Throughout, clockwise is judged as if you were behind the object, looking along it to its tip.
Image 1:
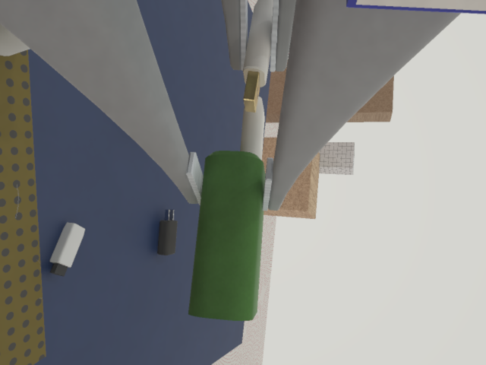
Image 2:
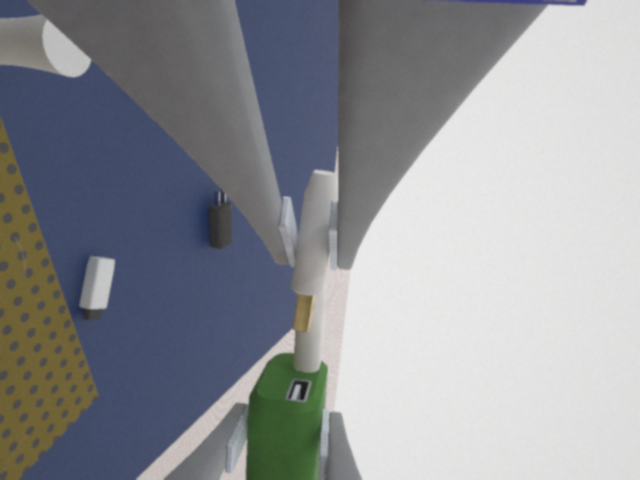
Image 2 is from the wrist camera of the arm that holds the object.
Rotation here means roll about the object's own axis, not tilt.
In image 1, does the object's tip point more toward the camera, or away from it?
toward
